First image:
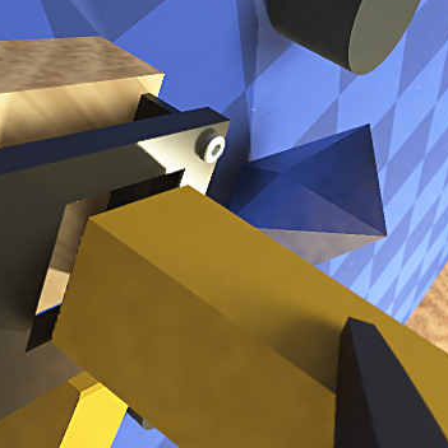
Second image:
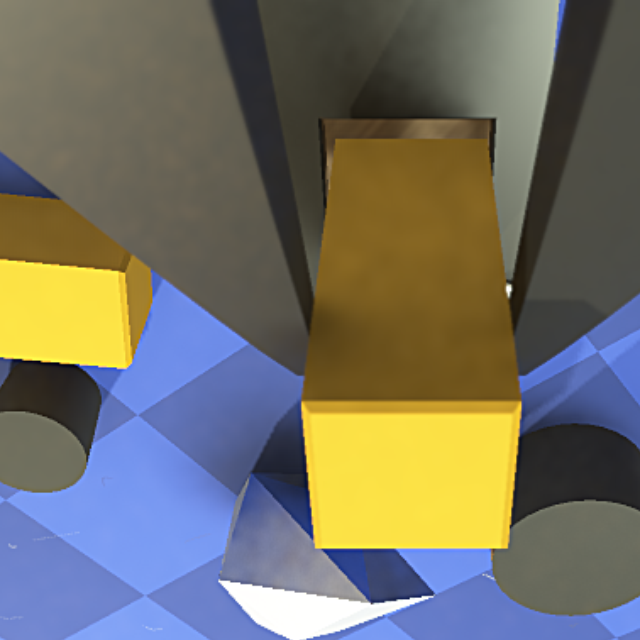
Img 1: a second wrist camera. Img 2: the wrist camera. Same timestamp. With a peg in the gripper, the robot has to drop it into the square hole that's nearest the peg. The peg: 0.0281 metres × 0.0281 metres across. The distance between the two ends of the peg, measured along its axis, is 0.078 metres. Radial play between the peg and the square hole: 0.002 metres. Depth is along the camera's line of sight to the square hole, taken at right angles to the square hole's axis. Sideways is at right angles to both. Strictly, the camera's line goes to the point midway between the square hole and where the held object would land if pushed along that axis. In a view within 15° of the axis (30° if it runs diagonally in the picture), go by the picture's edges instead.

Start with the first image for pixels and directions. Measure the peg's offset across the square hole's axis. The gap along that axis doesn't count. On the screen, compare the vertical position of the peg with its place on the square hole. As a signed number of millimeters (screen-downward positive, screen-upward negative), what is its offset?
-0.8 mm
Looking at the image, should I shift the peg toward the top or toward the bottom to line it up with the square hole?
Shift it toward the bottom of the image.
